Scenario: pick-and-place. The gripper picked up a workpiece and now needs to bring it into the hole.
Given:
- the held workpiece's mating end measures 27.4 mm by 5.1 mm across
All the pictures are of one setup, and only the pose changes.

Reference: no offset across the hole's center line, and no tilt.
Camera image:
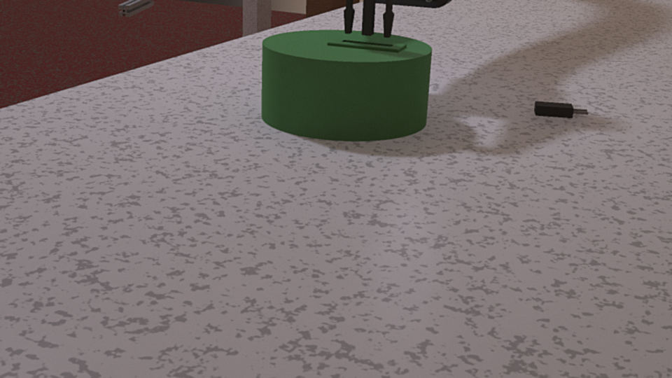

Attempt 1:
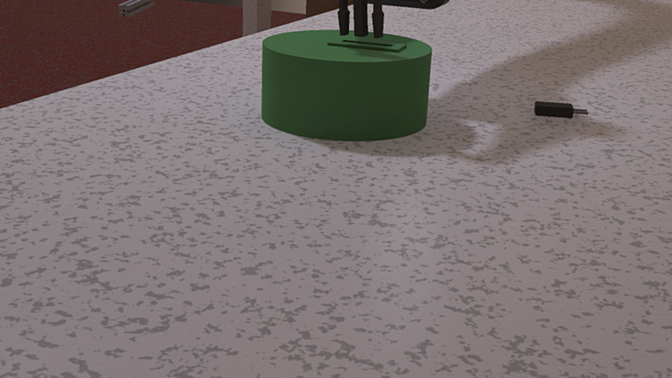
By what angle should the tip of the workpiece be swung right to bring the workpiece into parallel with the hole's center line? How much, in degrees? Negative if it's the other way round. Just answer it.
-4.8

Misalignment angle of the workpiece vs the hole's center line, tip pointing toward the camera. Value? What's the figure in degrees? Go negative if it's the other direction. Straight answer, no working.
0.8

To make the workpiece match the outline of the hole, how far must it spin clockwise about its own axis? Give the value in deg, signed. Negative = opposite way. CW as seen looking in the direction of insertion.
-18.2

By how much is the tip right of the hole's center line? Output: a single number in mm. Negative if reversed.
-3
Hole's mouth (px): (367, 43)

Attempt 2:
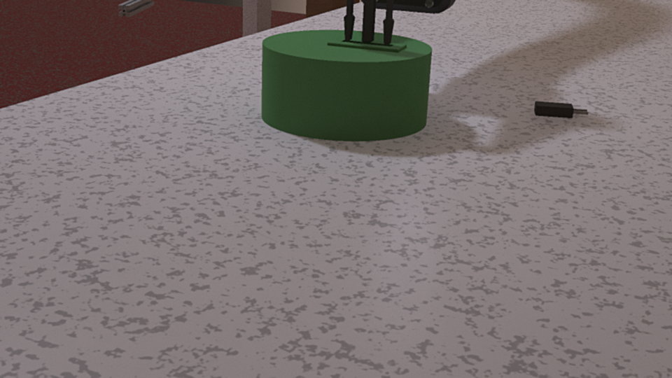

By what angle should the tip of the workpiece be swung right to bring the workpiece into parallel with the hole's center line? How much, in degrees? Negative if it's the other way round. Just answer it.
0.2

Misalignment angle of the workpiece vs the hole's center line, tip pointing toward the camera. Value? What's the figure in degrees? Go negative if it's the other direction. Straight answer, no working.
0.2

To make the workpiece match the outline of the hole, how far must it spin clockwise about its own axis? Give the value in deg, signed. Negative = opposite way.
0.0

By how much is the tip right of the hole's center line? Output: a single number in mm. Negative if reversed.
0
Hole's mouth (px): (367, 43)

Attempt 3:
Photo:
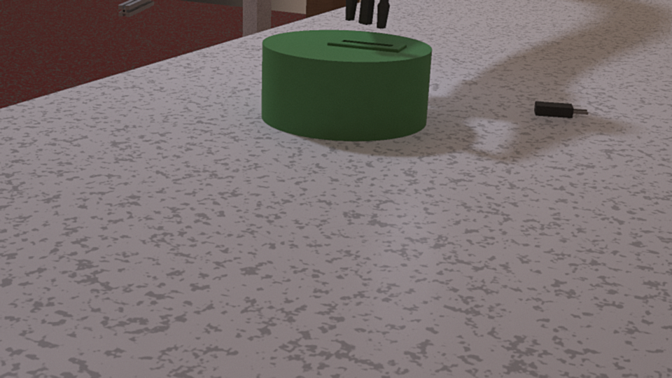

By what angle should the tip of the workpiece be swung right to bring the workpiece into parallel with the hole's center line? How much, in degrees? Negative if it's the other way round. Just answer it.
3.3

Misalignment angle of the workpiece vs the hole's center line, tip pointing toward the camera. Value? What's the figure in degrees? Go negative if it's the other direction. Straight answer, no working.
-0.9

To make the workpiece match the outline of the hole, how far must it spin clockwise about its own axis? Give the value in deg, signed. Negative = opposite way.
-22.9

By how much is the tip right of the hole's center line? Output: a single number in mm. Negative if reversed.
-2
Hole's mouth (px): (367, 43)

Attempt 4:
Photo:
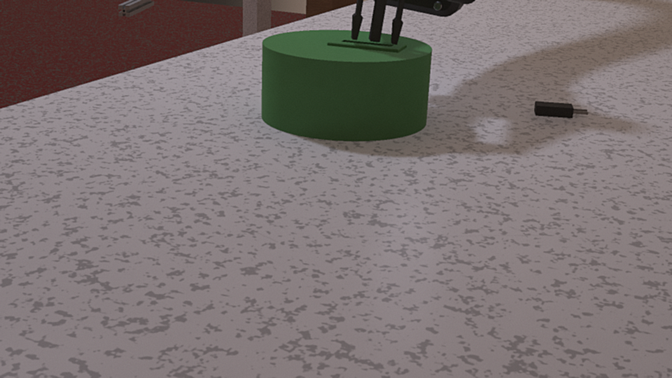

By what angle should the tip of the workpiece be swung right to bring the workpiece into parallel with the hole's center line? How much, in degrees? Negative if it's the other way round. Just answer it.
6.2

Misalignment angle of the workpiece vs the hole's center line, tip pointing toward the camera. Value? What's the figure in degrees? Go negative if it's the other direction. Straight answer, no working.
-2.3

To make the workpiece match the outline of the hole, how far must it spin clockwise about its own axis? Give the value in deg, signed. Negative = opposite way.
26.4

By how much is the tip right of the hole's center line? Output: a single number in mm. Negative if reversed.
4
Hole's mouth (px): (367, 43)
